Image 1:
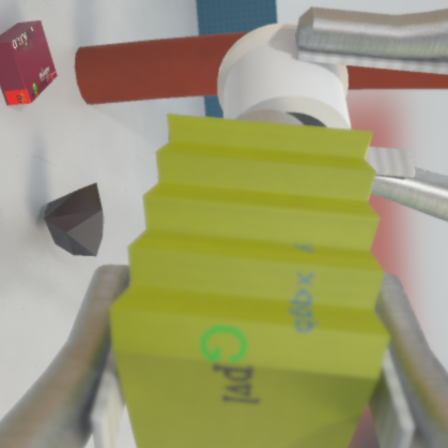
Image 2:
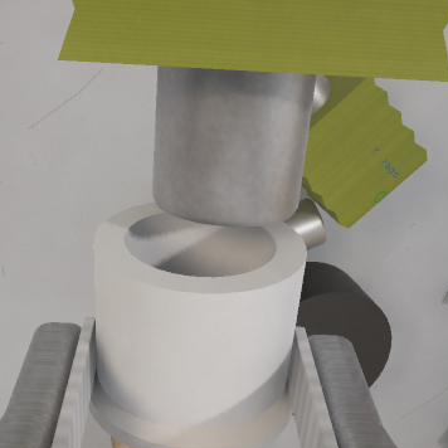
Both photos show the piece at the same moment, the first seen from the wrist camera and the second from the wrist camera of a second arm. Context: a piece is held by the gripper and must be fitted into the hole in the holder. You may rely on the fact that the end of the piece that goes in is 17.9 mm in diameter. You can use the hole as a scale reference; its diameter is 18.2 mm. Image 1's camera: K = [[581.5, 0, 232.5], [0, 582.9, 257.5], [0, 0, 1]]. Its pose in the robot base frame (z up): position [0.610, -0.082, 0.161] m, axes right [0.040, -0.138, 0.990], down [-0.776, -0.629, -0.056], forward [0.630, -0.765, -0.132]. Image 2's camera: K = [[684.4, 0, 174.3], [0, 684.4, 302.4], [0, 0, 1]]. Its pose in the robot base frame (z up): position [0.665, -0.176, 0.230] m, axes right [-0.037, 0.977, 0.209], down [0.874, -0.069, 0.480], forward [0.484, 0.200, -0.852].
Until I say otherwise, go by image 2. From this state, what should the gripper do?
Swing the piece's back end 6° towards the camera, pivoting on its leading end. Shift the piece 2.5 mm left and 4.6 mm towards the camera. Then push it straight in.
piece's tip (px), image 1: (267, 147)
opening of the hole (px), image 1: (287, 150)
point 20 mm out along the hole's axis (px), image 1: (293, 226)
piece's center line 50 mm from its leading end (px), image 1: (242, 388)
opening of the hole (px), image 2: (200, 240)
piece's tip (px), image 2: (224, 204)
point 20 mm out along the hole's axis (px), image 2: (212, 67)
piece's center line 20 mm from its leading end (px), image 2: (240, 29)
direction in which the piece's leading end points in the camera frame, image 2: [-0.06, 0.90, 0.43]
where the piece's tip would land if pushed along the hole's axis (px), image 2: (222, 226)
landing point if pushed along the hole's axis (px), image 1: (266, 137)
